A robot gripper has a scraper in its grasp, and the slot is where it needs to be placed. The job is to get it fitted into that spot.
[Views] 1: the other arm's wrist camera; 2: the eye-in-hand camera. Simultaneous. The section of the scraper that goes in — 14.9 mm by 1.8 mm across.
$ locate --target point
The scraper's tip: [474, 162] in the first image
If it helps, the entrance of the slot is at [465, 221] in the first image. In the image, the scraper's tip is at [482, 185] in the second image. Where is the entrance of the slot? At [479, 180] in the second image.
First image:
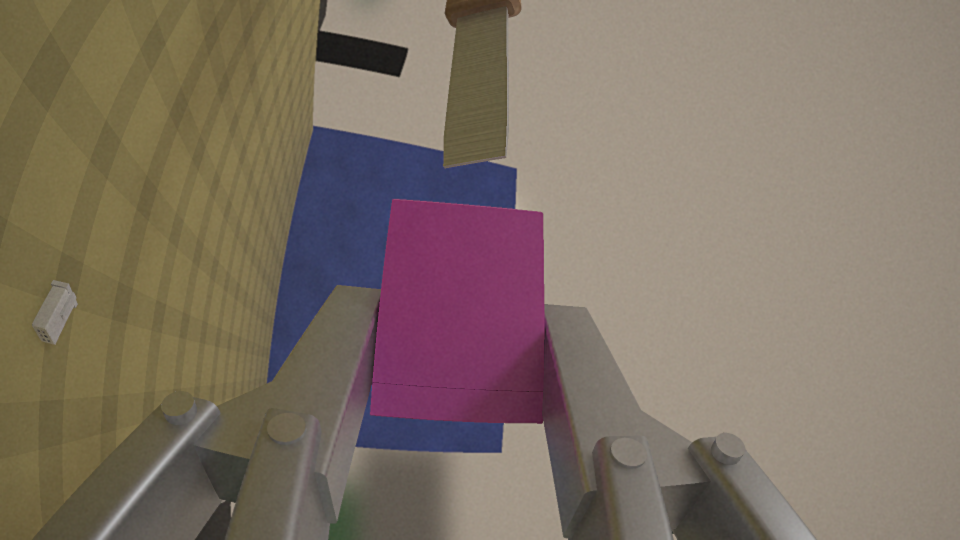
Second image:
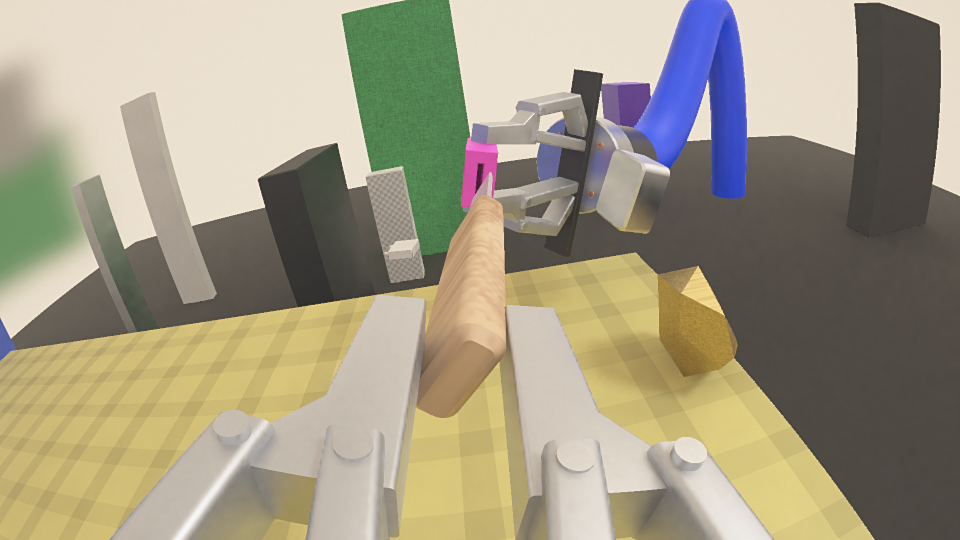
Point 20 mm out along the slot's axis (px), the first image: [469, 140]
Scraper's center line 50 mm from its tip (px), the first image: [482, 22]
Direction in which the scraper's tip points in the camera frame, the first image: [-0.04, 0.93, -0.37]
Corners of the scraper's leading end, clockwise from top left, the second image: [489, 171], [491, 172], [475, 198], [473, 197]
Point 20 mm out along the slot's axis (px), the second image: [479, 190]
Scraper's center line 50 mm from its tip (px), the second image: [477, 220]
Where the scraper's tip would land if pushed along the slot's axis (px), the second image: [482, 178]
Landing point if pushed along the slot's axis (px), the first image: [471, 218]
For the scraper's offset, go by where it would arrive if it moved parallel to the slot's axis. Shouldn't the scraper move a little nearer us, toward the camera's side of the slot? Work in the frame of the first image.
No
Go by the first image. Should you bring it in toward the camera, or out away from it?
Out away from it
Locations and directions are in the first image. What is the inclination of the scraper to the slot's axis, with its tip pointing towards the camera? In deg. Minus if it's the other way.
2
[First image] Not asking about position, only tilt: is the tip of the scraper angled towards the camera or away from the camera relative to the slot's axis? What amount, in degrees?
Towards, 2°
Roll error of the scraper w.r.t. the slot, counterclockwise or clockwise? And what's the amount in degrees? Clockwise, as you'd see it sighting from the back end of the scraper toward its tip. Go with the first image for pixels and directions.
Clockwise, 26°
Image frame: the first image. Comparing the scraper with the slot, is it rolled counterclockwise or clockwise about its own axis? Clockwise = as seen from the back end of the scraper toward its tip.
Clockwise
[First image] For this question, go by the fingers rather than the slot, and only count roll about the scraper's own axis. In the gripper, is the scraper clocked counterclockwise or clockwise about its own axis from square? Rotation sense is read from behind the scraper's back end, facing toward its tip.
Clockwise
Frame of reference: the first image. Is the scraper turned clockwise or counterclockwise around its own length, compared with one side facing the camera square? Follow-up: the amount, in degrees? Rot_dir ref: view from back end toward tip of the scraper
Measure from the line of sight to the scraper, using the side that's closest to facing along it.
Clockwise, 21°
